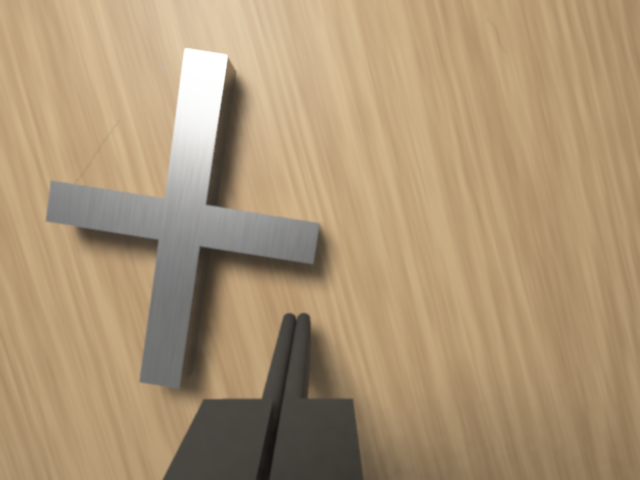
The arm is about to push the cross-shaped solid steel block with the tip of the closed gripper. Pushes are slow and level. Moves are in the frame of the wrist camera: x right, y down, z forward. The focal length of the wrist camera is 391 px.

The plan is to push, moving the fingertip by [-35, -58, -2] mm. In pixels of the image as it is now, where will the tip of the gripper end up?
[200, 175]

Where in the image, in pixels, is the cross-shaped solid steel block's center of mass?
[189, 222]

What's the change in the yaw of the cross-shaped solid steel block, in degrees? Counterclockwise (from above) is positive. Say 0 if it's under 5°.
34

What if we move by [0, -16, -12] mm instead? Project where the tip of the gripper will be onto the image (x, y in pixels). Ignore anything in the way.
[295, 294]

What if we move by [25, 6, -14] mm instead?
[368, 361]
